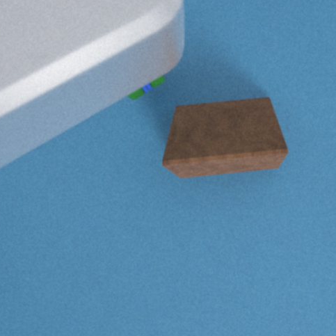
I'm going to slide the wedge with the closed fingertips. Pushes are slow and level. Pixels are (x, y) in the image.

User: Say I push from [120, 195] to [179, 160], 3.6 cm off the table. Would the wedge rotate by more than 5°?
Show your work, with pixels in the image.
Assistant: In the image, it goes mostly right.
The center of mass is at [225, 141]. Projected to the push's height, it's at [223, 131].
The push's line passes through the center of mass.
Pushing right, through the center of mass, slides it with almost no turn.
Answer: No.
